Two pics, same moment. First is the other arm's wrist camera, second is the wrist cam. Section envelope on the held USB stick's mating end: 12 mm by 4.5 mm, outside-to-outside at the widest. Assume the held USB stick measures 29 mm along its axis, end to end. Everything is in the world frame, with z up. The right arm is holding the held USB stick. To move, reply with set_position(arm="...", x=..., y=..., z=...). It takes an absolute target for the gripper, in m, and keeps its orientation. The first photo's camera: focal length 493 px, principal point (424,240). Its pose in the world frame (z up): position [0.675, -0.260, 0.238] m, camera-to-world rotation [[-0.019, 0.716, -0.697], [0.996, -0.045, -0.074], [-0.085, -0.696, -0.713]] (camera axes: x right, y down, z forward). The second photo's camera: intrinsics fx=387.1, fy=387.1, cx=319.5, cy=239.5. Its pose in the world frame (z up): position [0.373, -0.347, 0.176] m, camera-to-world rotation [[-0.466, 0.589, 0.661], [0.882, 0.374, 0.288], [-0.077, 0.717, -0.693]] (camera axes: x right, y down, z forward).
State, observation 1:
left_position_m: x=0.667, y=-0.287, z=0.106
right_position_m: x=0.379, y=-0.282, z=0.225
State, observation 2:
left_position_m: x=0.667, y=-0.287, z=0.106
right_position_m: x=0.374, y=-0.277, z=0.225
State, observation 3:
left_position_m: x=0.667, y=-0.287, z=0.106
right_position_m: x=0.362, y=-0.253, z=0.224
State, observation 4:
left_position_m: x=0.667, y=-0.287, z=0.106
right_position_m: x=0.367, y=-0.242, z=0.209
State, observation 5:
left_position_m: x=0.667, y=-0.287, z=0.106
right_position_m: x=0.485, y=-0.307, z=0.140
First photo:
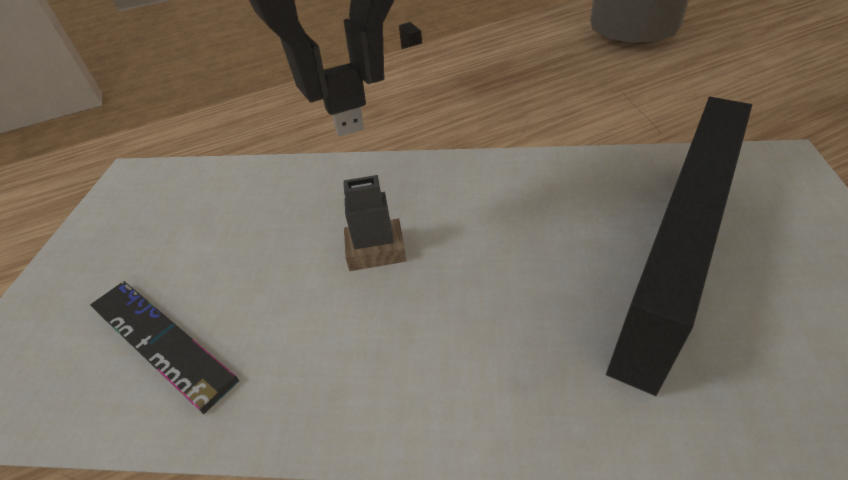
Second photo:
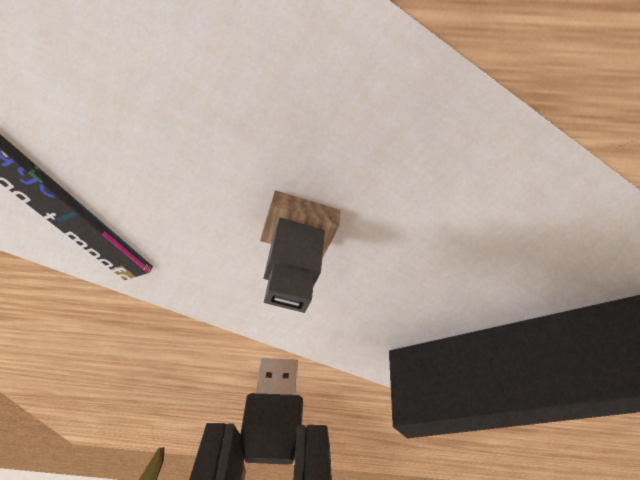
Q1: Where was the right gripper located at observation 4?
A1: x=0.367, y=-0.242, z=0.209

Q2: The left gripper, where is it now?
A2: x=0.667, y=-0.287, z=0.106

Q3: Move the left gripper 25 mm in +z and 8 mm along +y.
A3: set_position(arm="left", x=0.667, y=-0.279, z=0.131)
